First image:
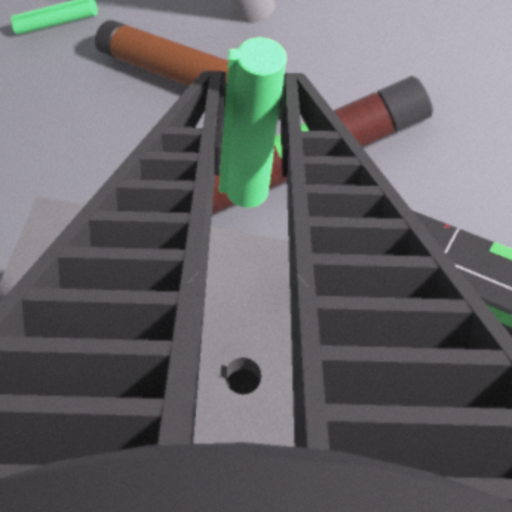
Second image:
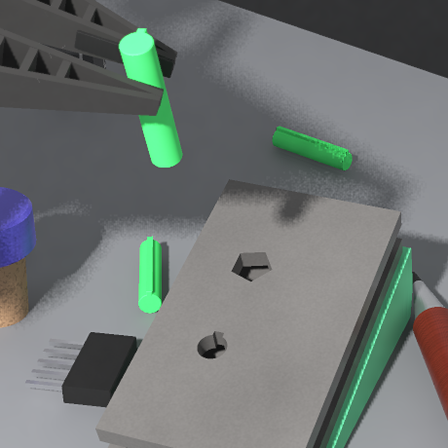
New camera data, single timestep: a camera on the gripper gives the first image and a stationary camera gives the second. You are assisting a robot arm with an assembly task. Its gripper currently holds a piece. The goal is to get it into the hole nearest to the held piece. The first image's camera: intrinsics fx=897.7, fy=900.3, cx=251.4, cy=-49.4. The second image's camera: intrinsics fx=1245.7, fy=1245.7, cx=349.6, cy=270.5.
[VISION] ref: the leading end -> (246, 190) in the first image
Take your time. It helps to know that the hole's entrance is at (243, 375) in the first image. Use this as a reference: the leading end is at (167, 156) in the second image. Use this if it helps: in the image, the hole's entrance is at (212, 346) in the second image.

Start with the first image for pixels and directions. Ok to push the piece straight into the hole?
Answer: Not yet. Swing the piece's rear end 3° left, pivoting on its leading end. Turn it 9° clockwise, as seen from its rear end. Then slide it straight in.
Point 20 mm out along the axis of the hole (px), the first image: (244, 331)
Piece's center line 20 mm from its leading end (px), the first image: (255, 114)
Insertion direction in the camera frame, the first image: [-0.02, 0.76, 0.65]
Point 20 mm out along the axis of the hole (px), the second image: (200, 298)
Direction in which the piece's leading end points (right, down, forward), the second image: [0.07, 0.62, 0.78]
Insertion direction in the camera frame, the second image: [0.06, 0.66, 0.75]
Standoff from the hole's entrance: 69.4 mm
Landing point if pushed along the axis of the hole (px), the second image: (211, 346)
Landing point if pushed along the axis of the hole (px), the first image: (242, 376)
